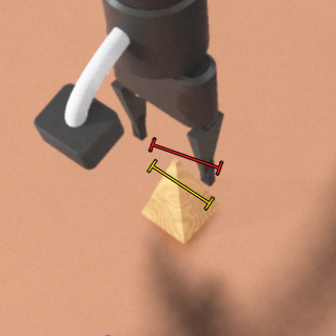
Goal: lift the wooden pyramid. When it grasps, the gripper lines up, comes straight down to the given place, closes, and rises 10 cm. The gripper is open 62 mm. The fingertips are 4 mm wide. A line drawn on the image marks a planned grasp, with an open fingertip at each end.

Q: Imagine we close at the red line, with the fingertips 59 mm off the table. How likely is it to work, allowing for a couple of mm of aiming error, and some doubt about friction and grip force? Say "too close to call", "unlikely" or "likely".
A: unlikely
